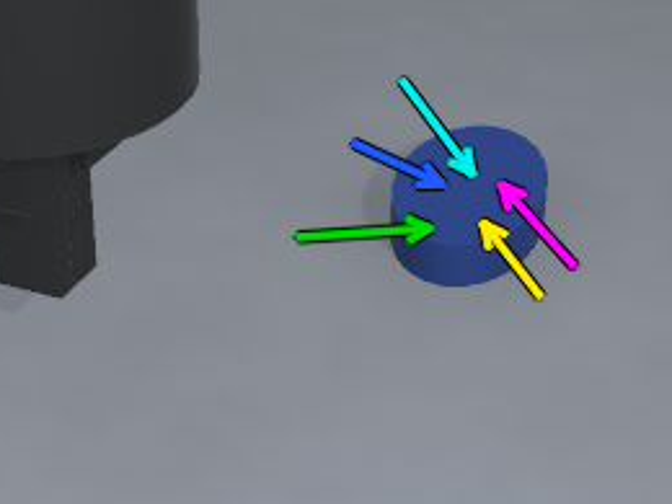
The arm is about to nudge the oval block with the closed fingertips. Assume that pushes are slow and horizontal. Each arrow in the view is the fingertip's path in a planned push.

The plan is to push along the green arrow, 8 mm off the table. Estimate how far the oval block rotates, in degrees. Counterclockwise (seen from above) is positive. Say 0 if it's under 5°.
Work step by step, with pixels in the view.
The push goes from (299, 237) to (430, 228).
In the view, it goes mostly right.
The center of mass is at (469, 201). Projected to the push's height, it's at (469, 194).
The push's line passes below the center of mass.
Pushing right, below the center of mass, turns it counterclockwise.
Answer: 21
